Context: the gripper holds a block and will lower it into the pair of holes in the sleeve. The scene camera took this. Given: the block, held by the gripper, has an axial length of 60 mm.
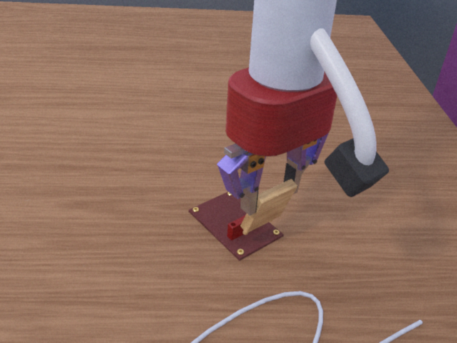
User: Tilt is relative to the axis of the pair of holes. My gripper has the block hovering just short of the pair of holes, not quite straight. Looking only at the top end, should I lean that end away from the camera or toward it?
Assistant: Away from the camera.
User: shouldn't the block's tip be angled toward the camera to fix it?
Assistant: yes
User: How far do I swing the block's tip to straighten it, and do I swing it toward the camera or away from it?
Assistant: 12°, toward the camera
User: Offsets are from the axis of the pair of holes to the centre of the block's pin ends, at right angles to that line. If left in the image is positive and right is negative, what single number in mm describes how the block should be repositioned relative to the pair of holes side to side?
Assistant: +13 mm
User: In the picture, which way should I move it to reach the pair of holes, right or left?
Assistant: left
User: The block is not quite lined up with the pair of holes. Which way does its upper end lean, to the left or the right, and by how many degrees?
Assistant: To the right, 12°
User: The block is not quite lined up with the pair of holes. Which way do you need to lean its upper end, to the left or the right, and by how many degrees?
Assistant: To the left, 12°
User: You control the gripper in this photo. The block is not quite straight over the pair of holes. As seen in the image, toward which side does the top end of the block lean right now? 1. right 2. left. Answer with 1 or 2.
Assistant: 1
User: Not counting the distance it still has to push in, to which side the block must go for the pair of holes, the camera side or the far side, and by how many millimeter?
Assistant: To the far side, 11 mm.
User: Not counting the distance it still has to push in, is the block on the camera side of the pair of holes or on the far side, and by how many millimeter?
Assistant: On the camera side, 11 mm.
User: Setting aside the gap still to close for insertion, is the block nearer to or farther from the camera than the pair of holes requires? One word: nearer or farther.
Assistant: nearer
